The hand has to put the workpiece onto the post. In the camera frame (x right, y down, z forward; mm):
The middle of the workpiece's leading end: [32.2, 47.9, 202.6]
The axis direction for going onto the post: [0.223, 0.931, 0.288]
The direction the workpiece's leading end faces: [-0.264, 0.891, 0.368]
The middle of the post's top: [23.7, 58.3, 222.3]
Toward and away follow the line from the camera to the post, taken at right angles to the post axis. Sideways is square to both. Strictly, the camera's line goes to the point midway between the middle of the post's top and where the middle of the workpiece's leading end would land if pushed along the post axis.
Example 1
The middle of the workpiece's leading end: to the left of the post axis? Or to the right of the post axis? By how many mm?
right, 12.0 mm
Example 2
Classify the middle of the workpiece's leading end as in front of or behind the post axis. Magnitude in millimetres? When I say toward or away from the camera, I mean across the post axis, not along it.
in front, 15.7 mm
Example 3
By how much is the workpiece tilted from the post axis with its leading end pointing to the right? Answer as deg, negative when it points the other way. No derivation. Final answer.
-28
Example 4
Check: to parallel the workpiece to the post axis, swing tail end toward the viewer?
no
